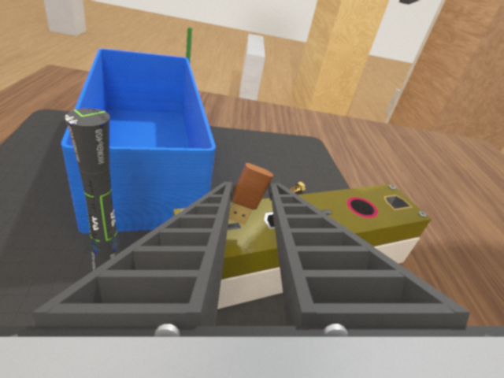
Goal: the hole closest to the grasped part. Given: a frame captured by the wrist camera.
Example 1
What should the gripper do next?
Tilt the grasped part's top 12.7° to the left and 13.7° toward the viewer, pivoting on its tip. Roll it 20.9° anticlockwise, as seen from its top. Shift the grasped part 2.2 mm to the left and 5.3 mm away from the viewer. Then guide it straight in.

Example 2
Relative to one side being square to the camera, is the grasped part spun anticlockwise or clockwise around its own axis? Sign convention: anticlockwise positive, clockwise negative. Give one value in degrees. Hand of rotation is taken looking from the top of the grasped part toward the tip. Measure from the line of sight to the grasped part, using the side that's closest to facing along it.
14.5

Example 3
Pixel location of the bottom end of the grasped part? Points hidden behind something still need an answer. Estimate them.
[235, 219]

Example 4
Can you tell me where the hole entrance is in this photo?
[230, 226]

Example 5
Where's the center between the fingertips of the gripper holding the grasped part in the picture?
[251, 185]

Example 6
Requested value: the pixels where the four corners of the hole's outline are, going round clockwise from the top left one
[220, 225], [238, 222], [241, 228], [222, 230]

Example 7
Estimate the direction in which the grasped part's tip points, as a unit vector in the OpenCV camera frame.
[-0.40, 0.84, 0.36]

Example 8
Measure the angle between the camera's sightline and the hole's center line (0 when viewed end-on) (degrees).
46.3

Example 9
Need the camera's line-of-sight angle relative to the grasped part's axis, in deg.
62.2

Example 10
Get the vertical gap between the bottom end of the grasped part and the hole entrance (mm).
11.4

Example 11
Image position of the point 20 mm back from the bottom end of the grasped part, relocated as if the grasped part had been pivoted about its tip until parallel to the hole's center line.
[240, 194]

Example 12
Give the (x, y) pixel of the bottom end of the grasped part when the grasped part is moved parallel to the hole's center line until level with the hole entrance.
[232, 233]
